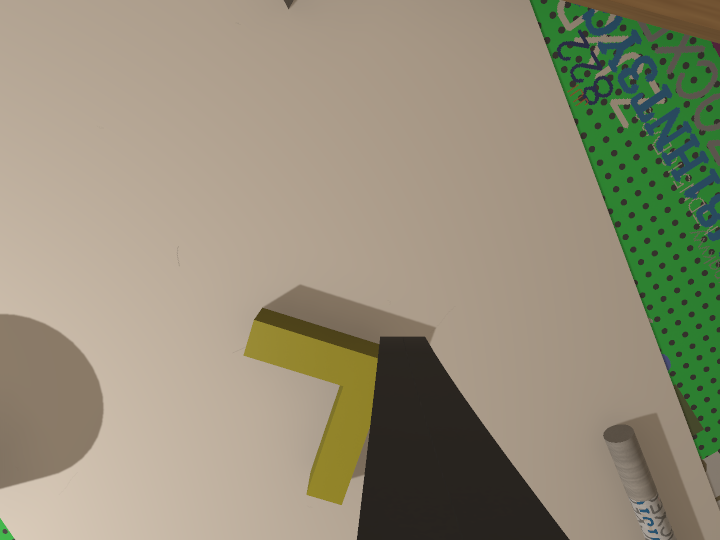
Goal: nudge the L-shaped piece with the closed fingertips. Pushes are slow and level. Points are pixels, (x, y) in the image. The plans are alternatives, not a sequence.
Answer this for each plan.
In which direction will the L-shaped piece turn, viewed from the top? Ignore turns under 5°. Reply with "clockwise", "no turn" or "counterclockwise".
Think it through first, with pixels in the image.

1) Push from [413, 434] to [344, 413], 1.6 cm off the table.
Center of mass: [331, 392]
Looking along the push, its line passes 0.7 cm left of the center of mass.
Pushing on the left turns it clockwise.
Answer: clockwise

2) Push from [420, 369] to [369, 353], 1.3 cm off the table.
Center of mass: [331, 392]
Looking along the push, its line passes 2.9 cm right of the center of mass.
Pushing on the right turns it counterclockwise.
Answer: counterclockwise

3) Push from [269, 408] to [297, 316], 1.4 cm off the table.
Center of mass: [331, 392]
Looking along the push, its line passes 3.0 cm left of the center of mass.
Pushing on the left turns it clockwise.
Answer: clockwise

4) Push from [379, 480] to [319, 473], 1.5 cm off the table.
Center of mass: [331, 392]
Looking along the push, its line passes 4.7 cm left of the center of mass.
Pushing on the left turns it clockwise.
Answer: clockwise

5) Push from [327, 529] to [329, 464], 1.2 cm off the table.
Center of mass: [331, 392]
The line of the push goes through the center of mass.
That leaves almost no lever to turn it.
Answer: no turn

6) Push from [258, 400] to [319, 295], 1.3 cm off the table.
Center of mass: [331, 392]
Looking along the push, its line passes 3.2 cm left of the center of mass.
Pushing on the left turns it clockwise.
Answer: clockwise

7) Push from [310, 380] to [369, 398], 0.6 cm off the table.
Center of mass: [331, 392]
Looking along the push, its line passes 0.1 cm left of the center of mass.
That leaves almost no lever to turn it.
Answer: no turn

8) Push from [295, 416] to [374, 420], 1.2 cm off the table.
Center of mass: [331, 392]
Looking along the push, its line passes 1.5 cm right of the center of mass.
Pushing on the right turns it counterclockwise.
Answer: counterclockwise
